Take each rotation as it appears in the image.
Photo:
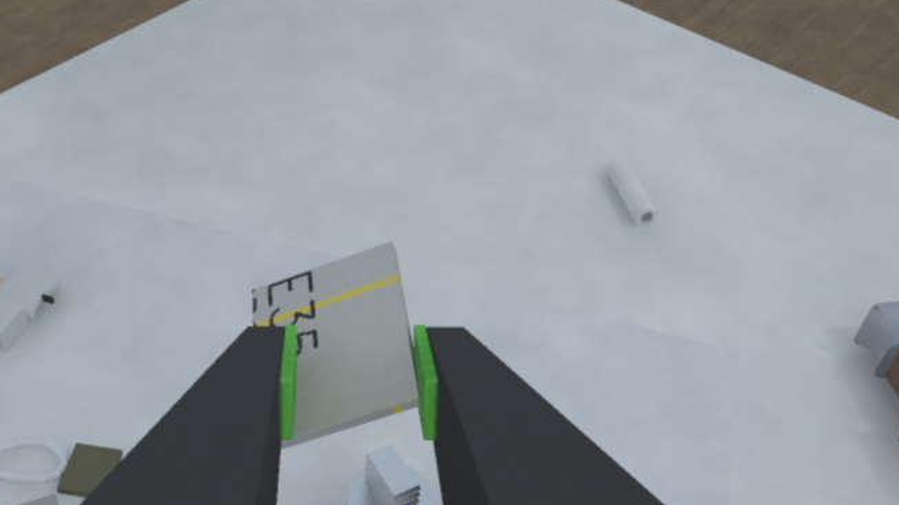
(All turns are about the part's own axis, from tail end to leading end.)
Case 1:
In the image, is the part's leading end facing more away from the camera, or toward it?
away

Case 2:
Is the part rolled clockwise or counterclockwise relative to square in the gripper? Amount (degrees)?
counterclockwise, 22 degrees
